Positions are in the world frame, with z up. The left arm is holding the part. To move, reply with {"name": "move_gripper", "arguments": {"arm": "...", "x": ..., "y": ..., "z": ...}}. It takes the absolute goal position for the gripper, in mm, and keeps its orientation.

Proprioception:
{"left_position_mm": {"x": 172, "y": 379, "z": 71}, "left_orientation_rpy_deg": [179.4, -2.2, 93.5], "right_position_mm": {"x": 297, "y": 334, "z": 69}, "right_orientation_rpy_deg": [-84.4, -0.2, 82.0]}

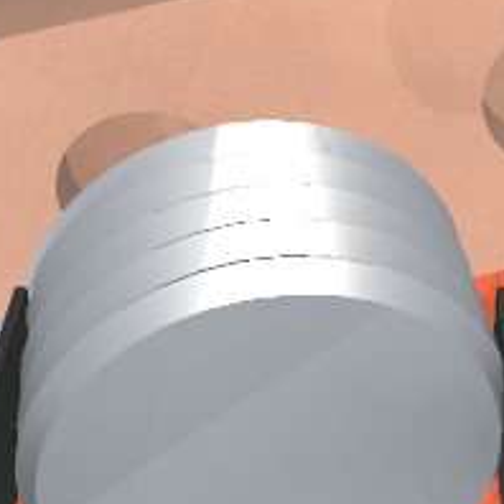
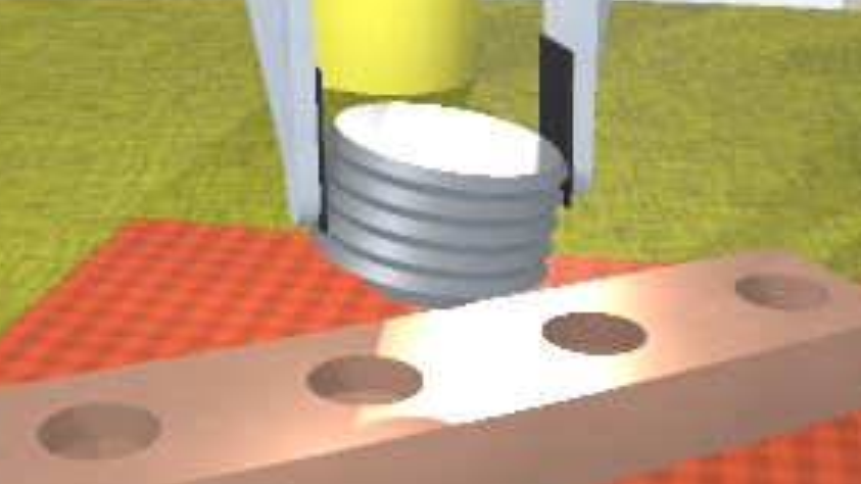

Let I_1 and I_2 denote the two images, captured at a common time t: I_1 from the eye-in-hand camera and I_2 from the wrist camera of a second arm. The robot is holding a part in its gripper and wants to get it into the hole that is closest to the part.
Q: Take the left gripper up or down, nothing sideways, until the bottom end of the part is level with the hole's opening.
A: {"name": "move_gripper", "arguments": {"arm": "left", "x": 172, "y": 379, "z": 55}}
